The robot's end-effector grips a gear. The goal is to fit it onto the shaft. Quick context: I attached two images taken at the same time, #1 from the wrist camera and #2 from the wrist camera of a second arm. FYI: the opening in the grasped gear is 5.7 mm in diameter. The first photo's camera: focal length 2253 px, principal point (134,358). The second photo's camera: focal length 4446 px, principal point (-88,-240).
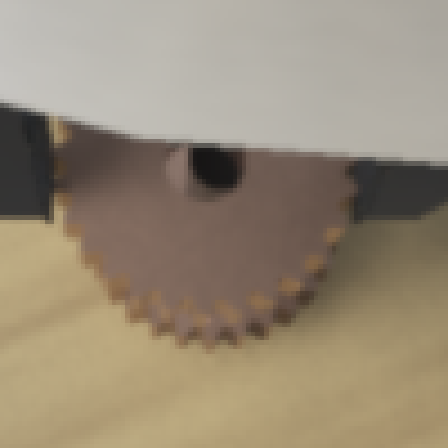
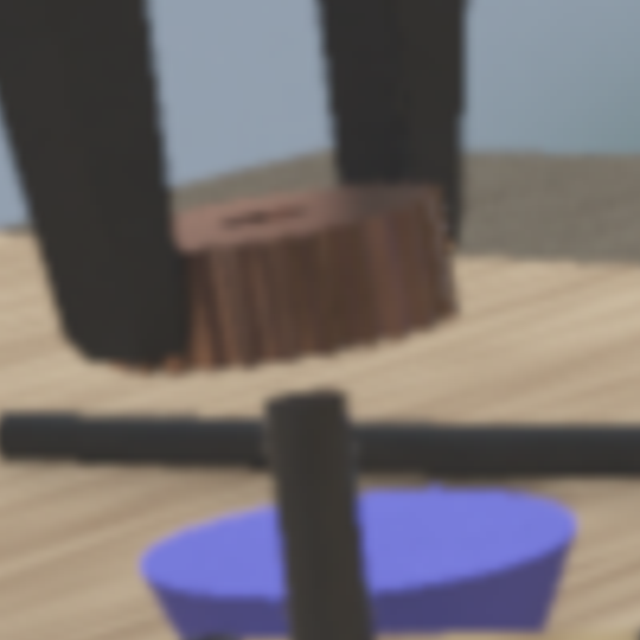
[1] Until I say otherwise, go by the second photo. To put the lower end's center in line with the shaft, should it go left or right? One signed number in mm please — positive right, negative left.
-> 0.8
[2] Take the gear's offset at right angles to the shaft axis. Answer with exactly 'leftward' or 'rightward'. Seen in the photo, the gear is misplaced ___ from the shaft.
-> leftward
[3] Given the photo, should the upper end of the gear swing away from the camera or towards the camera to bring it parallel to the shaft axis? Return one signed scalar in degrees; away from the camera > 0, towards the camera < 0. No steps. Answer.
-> -1
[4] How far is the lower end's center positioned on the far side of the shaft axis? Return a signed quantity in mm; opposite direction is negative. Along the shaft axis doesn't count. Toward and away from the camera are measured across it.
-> 2.9
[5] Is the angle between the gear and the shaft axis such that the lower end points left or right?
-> right
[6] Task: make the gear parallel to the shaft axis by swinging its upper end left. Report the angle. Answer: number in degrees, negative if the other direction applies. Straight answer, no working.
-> -3
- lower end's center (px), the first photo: (201,179)
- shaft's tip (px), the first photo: (222,156)
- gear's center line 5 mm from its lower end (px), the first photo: (204,167)
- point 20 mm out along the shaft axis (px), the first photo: (233,85)
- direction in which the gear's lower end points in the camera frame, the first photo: [-0.01, 0.09, 1.00]
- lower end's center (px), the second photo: (283,338)
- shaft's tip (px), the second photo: (304,397)
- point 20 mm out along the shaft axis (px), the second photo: (266,66)
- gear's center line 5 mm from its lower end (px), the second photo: (270,256)
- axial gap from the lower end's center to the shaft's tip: 3.2 mm
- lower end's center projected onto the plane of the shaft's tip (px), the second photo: (289,389)
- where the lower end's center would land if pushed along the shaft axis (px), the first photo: (200,189)
